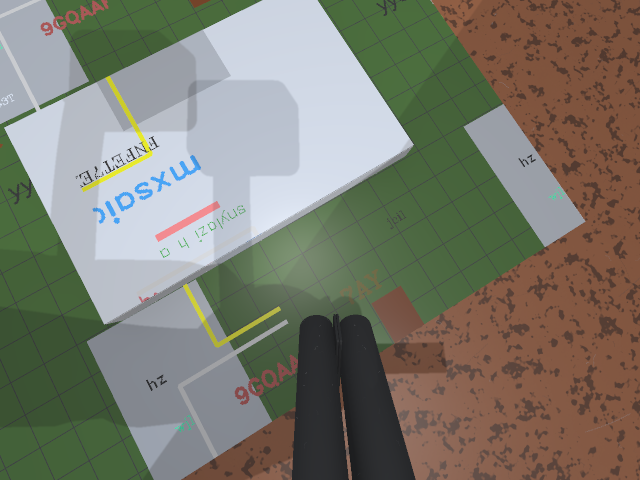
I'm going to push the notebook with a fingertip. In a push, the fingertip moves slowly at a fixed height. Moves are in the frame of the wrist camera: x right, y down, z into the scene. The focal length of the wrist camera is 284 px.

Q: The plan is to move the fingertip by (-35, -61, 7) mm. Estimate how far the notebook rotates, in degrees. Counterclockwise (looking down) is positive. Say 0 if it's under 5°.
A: 0
